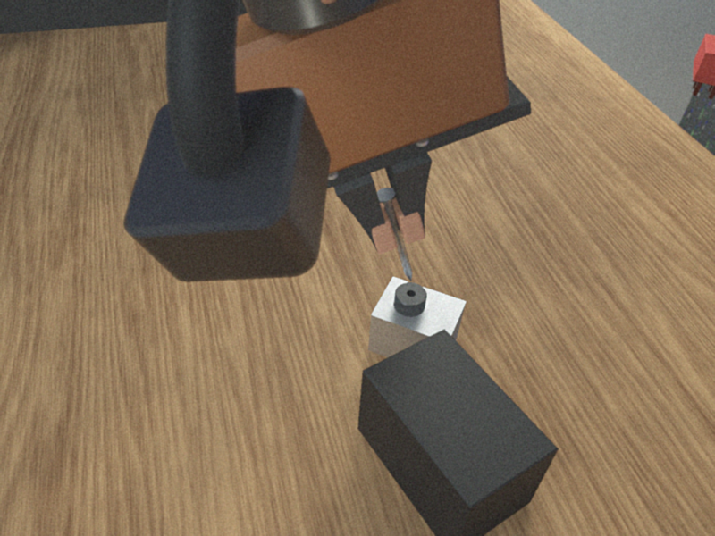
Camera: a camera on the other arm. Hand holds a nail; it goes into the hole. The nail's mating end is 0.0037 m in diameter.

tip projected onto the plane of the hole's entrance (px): (409, 290)
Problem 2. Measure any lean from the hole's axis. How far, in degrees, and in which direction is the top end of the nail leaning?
17° to the left
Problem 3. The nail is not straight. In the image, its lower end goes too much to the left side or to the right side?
right
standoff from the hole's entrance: 6 mm
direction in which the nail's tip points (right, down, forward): [0.25, 0.66, 0.70]
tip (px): (410, 280)
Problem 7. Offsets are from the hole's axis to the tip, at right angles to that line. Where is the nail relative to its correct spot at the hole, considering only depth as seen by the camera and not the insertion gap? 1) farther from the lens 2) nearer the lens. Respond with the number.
1
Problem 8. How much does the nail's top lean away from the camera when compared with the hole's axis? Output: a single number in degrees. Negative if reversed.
-5
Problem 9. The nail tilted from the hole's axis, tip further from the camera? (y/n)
yes
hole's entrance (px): (411, 293)
